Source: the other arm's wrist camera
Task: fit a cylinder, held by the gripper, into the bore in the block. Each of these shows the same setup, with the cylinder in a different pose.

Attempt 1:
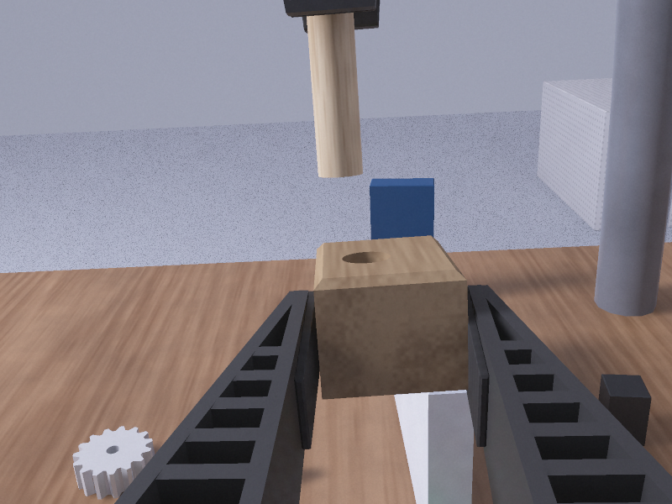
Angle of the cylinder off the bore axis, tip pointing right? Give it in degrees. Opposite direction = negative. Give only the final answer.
0
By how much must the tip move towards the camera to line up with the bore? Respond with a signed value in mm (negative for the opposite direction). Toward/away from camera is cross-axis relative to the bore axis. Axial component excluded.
3
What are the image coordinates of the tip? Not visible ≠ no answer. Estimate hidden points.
(340, 174)
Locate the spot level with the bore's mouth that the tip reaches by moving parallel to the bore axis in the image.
(346, 255)
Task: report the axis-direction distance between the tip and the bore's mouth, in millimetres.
17 mm

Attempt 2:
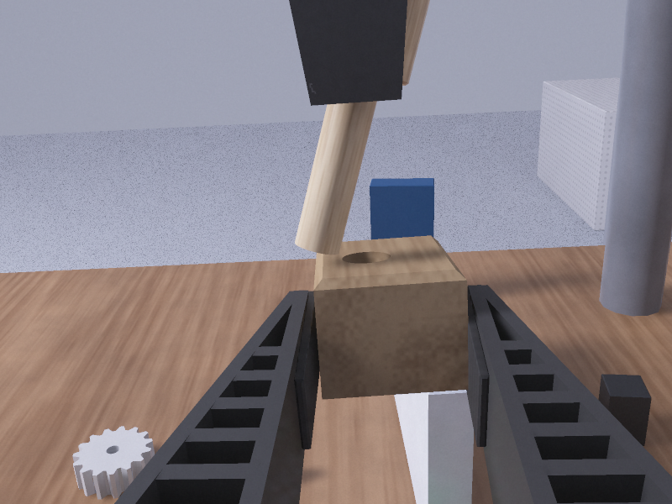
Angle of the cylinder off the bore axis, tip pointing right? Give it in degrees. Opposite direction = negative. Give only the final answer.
-18
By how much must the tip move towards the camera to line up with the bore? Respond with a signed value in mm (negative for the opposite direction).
-3
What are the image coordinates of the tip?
(317, 247)
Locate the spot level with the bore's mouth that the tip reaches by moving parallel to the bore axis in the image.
(318, 264)
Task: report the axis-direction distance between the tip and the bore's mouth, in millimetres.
3 mm

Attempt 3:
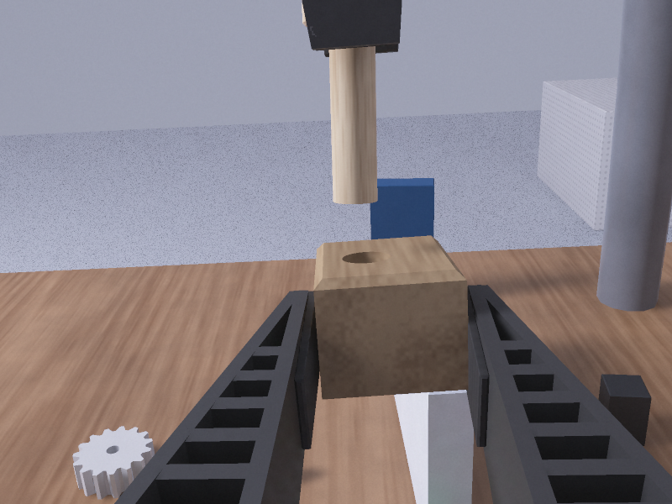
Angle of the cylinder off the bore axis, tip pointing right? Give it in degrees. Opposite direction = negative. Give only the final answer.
-2
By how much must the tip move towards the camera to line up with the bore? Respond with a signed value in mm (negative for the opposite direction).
3
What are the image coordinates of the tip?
(355, 200)
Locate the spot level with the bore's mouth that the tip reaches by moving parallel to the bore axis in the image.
(358, 254)
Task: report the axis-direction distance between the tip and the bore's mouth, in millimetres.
12 mm

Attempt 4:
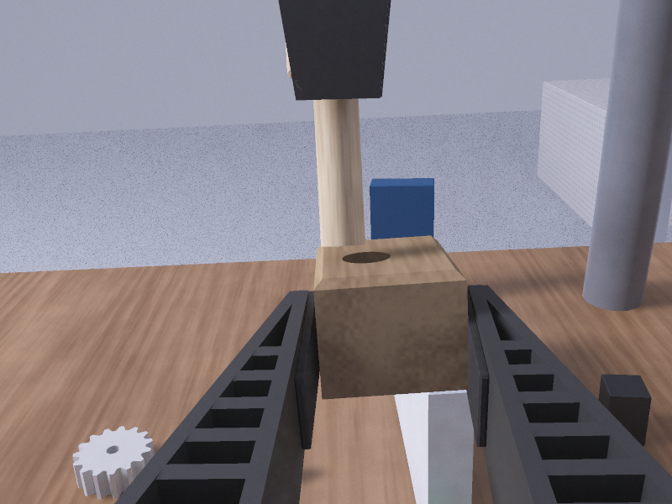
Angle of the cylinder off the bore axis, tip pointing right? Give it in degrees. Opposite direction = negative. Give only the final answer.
-1
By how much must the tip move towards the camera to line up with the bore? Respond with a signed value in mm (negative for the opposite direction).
0
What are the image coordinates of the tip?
(343, 245)
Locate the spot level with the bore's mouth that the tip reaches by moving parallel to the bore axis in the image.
(344, 258)
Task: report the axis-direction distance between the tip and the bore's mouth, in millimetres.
3 mm

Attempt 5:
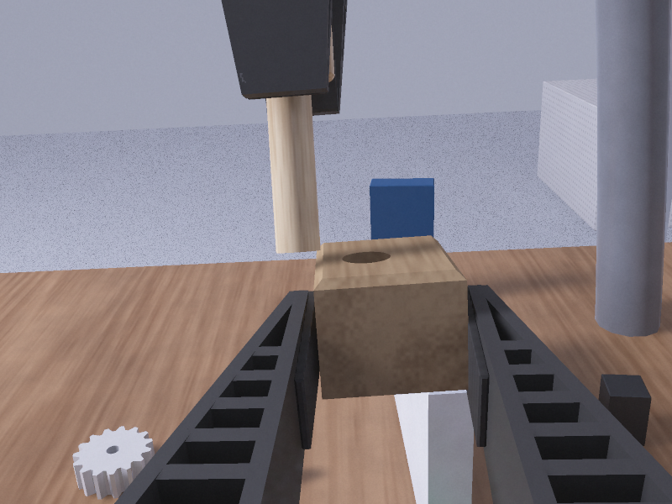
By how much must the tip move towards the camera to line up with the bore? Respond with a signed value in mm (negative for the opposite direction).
1
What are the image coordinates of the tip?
(298, 251)
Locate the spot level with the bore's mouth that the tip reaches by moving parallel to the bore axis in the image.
(299, 261)
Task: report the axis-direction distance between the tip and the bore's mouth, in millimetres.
2 mm

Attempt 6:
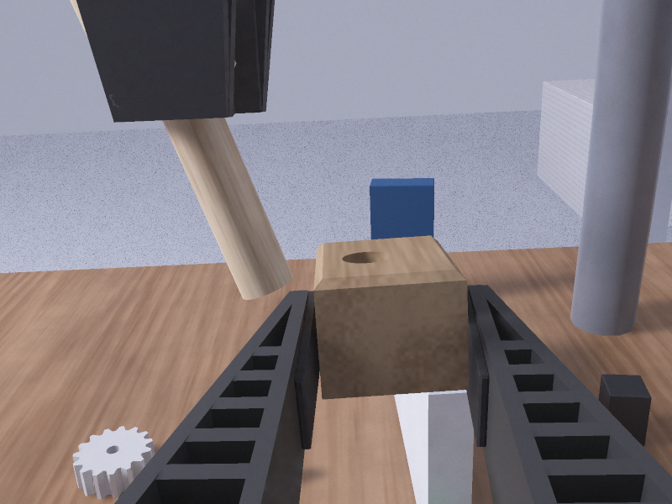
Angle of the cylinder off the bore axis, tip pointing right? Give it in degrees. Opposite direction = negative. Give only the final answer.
18
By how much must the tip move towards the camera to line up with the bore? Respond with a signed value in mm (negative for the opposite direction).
-27
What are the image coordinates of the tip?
(267, 286)
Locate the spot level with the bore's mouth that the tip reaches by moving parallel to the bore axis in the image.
(269, 300)
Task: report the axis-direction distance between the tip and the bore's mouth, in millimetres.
2 mm

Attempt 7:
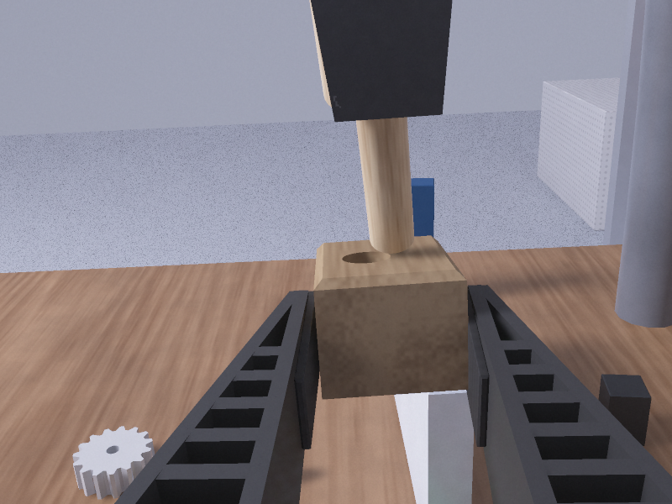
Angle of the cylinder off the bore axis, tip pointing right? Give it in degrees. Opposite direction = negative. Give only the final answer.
2
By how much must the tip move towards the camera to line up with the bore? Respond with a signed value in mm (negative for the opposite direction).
2
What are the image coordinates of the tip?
(392, 238)
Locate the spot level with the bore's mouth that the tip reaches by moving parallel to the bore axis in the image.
(392, 253)
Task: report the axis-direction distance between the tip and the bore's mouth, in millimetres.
3 mm

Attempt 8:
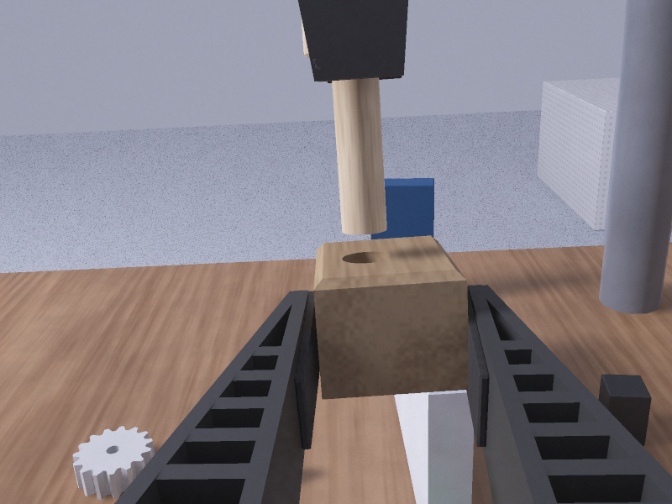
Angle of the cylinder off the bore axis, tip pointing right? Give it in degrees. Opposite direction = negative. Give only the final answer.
0
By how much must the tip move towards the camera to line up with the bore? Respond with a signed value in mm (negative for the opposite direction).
0
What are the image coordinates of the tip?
(364, 230)
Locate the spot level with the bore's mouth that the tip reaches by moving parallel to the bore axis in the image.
(366, 257)
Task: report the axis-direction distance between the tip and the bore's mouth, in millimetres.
6 mm
